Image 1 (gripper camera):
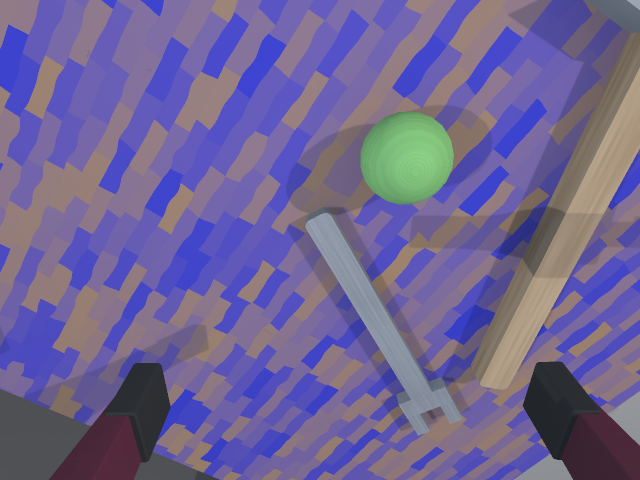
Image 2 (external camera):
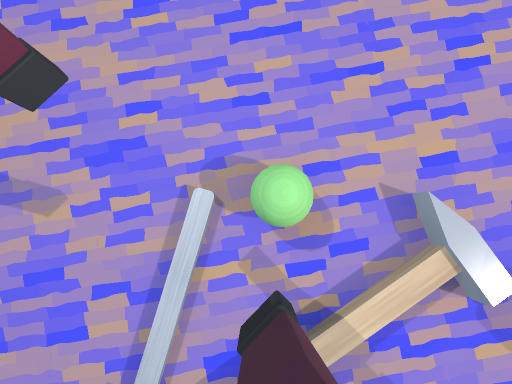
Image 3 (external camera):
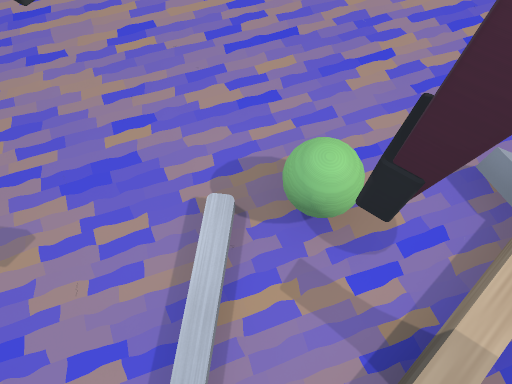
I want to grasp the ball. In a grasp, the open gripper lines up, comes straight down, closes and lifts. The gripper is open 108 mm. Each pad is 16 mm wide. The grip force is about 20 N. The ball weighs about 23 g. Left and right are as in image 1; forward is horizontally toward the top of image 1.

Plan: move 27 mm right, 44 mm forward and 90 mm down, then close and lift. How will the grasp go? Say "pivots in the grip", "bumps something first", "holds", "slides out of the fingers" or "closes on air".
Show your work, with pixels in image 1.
Open fingertips: (277, 163) and (512, 163)
Their height above the table: 24 mm
Way in: clear.
The fingers overlap it by 18 mm from their tips.
Width at the pads: 40 mm
Once gripped, the pads press on it about 10° from head-on.
Weight: about 23 g
Center of mass: (405, 159), 1 mm horizontally from the middle of where it's gripped
The pads can hold that.
Answer: holds

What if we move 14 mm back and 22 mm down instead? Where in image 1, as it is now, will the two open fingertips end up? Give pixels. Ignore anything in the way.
(194, 368) and (490, 367)

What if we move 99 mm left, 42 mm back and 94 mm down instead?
(58, 314) and (252, 313)

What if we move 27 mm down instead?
(192, 327) and (491, 327)
